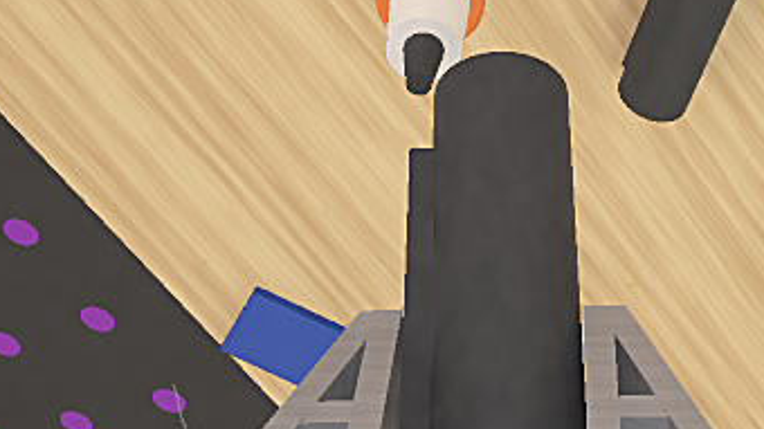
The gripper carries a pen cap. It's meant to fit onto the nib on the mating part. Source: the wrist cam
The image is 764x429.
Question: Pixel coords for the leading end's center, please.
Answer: (501, 95)

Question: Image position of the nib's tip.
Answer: (418, 84)

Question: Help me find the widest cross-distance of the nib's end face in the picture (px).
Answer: 26 px

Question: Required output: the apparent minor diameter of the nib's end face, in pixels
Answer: 22 px

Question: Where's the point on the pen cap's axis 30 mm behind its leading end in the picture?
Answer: (505, 352)

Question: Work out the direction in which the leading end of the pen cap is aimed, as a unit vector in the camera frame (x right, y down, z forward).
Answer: [-0.02, -0.67, 0.75]

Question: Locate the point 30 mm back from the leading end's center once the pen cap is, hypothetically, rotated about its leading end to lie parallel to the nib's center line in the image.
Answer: (491, 281)

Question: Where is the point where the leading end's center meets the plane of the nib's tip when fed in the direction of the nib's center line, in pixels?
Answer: (502, 76)

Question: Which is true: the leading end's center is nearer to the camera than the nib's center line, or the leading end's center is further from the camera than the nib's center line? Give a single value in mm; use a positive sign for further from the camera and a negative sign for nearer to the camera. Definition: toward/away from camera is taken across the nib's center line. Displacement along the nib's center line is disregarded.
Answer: -2

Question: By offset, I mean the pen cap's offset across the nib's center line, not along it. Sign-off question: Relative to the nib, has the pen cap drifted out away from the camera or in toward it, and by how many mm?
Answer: In toward the camera, 2 mm

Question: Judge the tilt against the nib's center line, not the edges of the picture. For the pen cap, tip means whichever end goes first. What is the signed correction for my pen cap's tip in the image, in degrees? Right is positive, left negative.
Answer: 4°

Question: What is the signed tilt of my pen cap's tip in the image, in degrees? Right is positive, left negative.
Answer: -4°

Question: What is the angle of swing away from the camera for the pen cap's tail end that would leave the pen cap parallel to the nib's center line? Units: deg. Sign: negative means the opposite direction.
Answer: -17

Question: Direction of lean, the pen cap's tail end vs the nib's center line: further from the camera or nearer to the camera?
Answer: further

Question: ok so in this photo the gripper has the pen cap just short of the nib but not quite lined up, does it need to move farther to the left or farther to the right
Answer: farther to the left
